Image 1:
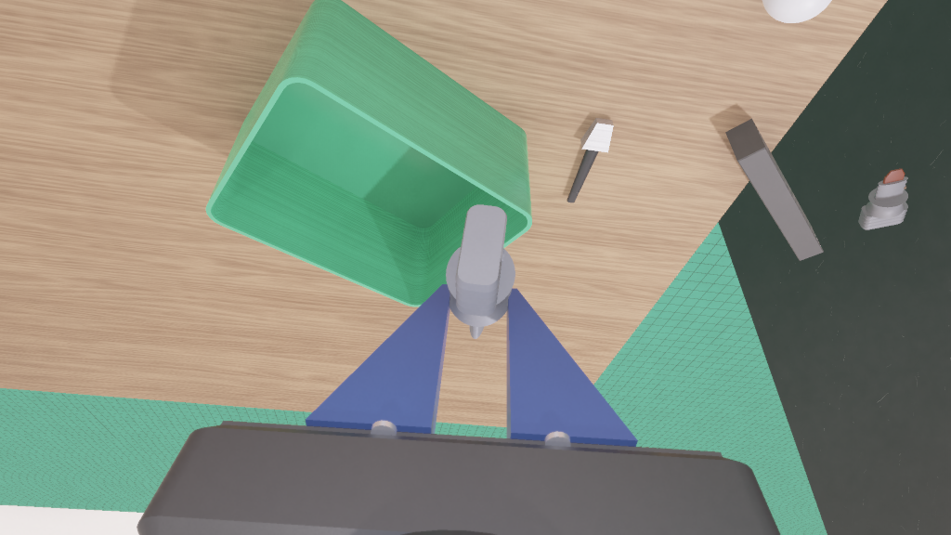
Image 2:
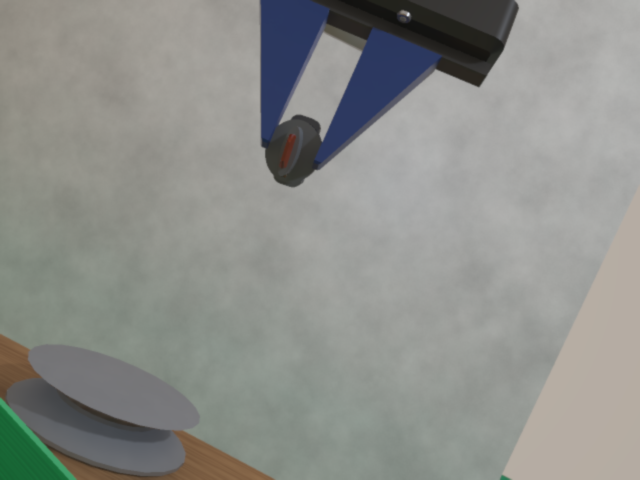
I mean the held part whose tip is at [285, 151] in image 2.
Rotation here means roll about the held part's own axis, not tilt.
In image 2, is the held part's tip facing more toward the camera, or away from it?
toward
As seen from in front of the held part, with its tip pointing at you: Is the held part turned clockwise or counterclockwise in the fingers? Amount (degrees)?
counterclockwise, 4°
